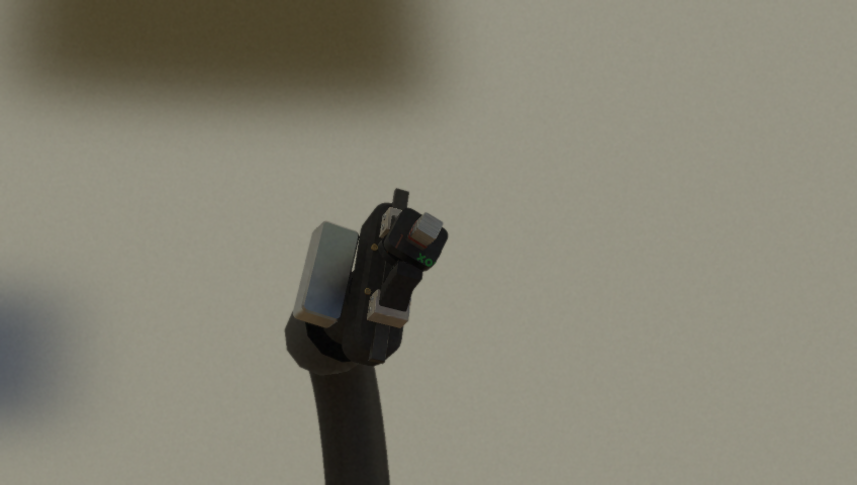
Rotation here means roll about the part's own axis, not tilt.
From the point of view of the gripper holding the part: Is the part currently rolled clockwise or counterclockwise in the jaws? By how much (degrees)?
Counterclockwise, 17.2 deg
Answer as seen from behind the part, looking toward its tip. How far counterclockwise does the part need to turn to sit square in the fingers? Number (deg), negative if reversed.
-17.2
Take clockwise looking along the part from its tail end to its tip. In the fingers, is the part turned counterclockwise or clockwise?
Counterclockwise
